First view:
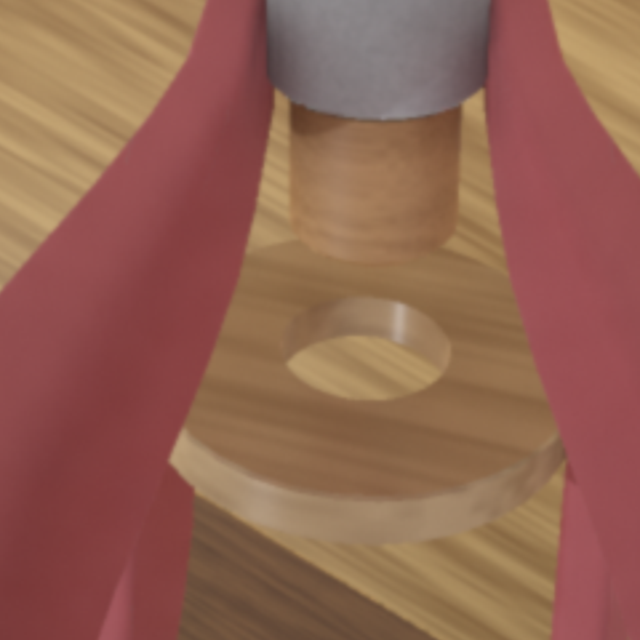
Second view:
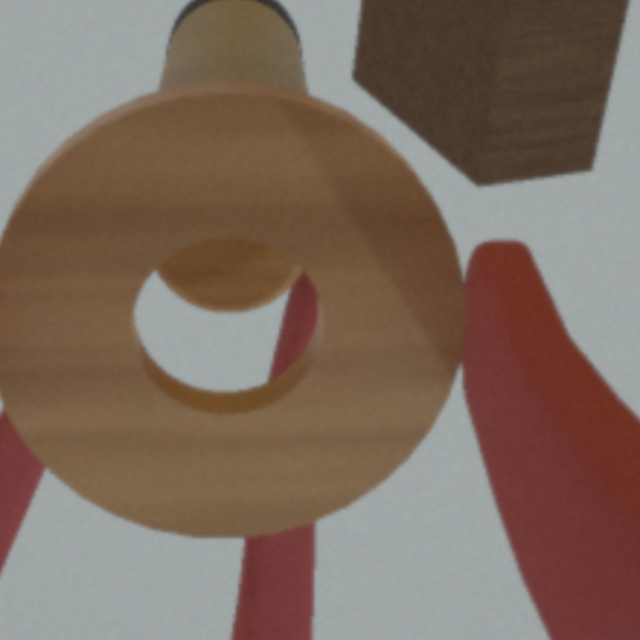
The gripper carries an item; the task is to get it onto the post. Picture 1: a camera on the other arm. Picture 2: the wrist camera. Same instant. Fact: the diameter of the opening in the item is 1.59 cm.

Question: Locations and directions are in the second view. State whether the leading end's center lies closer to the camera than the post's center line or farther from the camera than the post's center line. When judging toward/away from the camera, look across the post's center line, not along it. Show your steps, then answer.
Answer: The second view: leading end at [226, 307], post at [229, 240]
The first view: leading end at [365, 345], post at [373, 228]
Let g be the gap along the axis, d the offset away from the second view's camera, and s the offset to the right in the second view
s ≈ 0.0 mm
In the second view it looks 5.8 mm out along the axis: 0.33 g + 0.94 d = 5.8
In the first view it looks 10.7 mm out along the axis: 0.87 g + 0.48 d - 0.11 s = 10.7
Solving: g = 11.0 mm, d = 2.3 mm
Final answer: farther
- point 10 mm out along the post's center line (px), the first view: [371, 322]
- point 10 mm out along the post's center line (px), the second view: [228, 279]
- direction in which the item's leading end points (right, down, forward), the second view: [-0.07, -0.33, 0.94]
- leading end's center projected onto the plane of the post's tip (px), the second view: [228, 263]
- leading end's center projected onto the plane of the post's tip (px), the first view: [367, 240]
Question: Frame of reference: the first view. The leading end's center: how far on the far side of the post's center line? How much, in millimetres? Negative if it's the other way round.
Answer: -2.2
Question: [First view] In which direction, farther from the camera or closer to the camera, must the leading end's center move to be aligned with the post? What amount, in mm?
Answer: 2.2 mm farther
